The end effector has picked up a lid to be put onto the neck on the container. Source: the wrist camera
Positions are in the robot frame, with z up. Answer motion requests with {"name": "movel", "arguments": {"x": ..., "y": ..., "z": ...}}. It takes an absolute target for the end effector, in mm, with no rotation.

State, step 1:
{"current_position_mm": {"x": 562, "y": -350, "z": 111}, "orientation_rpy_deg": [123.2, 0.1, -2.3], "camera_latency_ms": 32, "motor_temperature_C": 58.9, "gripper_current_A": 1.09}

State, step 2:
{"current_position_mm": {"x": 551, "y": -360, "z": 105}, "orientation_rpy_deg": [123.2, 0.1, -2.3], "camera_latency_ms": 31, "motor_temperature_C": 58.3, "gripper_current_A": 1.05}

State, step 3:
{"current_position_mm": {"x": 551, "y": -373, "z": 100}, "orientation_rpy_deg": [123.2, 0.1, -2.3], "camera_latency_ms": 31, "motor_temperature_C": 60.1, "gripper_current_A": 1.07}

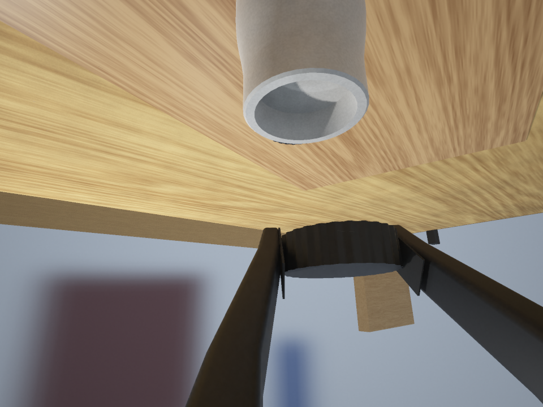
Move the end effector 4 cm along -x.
{"name": "movel", "arguments": {"x": 511, "y": -373, "z": 100}}
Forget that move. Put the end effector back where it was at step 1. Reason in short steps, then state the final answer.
Now at {"x": 551, "y": -373, "z": 100}
Move by {"x": 11, "y": 23, "z": 11}
x: 551 + 11 = 562
y: -373 + 23 = -350
z: 100 + 11 = 111
=> {"name": "movel", "arguments": {"x": 562, "y": -350, "z": 111}}
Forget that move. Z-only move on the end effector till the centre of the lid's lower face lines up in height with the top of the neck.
{"name": "movel", "arguments": {"x": 551, "y": -373, "z": 66}}
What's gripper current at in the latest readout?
1.07 A
